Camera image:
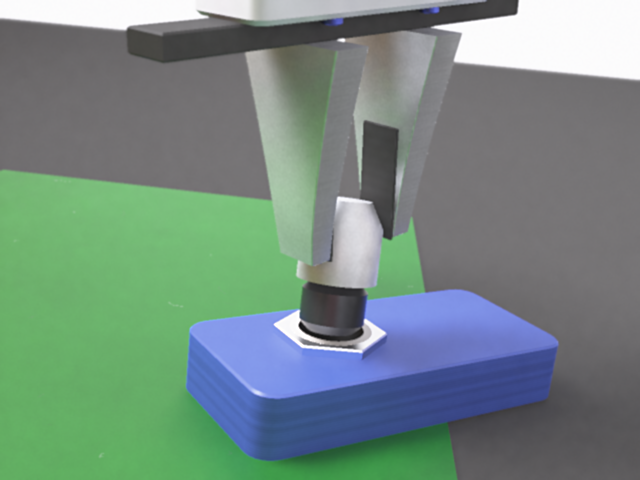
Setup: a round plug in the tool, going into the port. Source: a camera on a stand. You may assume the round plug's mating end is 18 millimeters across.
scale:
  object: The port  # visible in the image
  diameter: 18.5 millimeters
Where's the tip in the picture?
x=330, y=330
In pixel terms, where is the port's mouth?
x=330, y=328
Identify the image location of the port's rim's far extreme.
x=332, y=315
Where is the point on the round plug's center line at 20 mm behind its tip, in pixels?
x=339, y=258
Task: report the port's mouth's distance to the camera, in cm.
25.2 cm
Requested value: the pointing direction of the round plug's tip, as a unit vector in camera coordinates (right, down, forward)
[-0.12, 0.99, 0.11]
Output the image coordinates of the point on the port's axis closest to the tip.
x=331, y=323
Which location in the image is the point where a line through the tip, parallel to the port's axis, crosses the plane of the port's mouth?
x=329, y=334
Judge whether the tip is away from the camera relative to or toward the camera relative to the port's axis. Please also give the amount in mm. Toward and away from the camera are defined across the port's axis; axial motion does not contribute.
toward, 5 mm
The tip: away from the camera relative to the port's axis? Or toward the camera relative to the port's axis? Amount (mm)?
toward, 5 mm
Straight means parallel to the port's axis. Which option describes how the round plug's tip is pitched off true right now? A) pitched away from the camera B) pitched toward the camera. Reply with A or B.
B
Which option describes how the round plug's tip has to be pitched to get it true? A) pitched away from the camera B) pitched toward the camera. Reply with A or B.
A
